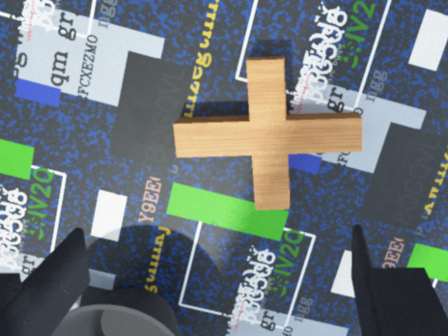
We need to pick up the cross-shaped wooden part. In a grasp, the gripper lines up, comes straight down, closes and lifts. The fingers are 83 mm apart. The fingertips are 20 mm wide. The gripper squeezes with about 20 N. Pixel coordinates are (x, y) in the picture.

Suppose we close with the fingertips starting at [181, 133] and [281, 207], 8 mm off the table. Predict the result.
A finger hits the cross-shaped wooden part on the way in.
